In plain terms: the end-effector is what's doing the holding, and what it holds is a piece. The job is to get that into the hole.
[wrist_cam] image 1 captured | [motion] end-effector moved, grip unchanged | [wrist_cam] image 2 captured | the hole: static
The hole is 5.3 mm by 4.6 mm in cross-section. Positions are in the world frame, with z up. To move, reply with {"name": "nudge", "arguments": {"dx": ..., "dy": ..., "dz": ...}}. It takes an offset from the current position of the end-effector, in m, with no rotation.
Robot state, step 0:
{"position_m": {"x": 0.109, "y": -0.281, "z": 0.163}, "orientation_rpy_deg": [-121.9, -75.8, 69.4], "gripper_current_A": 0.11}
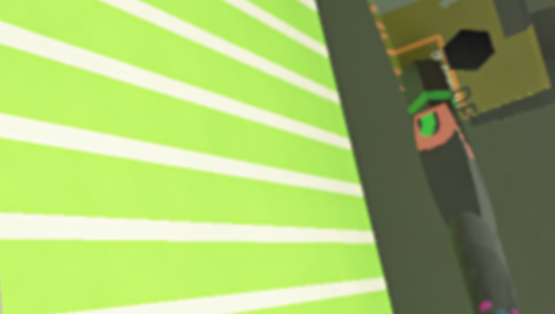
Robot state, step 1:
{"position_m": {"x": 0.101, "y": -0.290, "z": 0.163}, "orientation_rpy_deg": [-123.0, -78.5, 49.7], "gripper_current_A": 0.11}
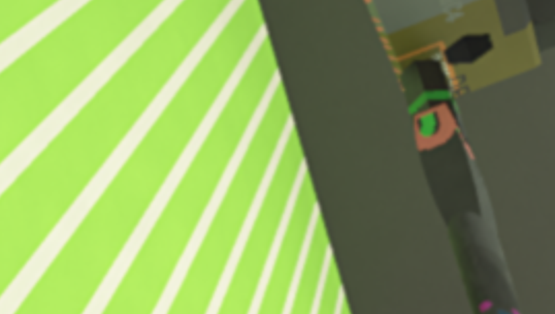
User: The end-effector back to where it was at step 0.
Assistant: {"name": "nudge", "arguments": {"dx": 0.008, "dy": 0.009, "dz": 0.000}}
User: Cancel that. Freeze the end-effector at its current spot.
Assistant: {"name": "nudge", "arguments": {"dx": 0.000, "dy": 0.000, "dz": 0.000}}
